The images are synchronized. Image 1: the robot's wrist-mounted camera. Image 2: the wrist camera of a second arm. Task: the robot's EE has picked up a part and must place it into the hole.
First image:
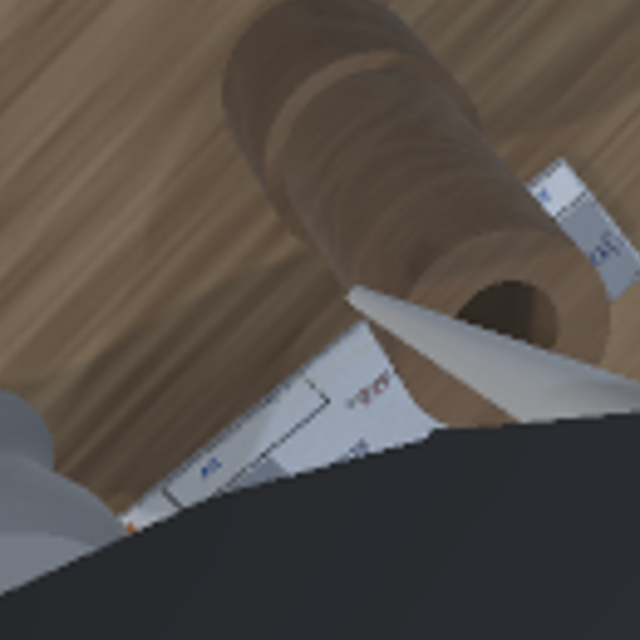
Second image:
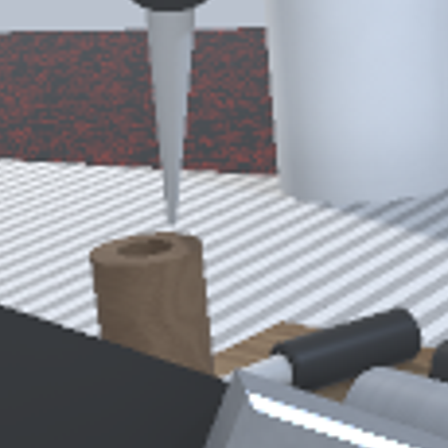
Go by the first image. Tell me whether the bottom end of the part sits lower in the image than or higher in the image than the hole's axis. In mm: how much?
Higher, 7 mm

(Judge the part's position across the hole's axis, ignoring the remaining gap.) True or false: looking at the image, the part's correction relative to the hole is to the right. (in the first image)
True

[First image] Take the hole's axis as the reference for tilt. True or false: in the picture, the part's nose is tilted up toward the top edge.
False

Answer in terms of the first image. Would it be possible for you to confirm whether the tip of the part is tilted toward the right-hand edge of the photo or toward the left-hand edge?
It is tilted toward the left-hand edge.
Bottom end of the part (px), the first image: (356, 296)
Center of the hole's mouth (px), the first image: (505, 333)
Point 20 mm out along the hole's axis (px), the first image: (572, 424)
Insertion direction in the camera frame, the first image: [-0.39, -0.34, 0.85]
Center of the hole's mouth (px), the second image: (145, 248)
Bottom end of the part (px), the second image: (171, 223)
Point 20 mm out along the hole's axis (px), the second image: (133, 146)
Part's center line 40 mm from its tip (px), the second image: (170, 39)
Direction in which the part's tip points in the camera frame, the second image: [0.04, 0.78, 0.63]
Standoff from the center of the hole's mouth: 0 mm
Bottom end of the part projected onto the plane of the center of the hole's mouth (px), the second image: (171, 225)
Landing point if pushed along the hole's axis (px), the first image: (355, 294)
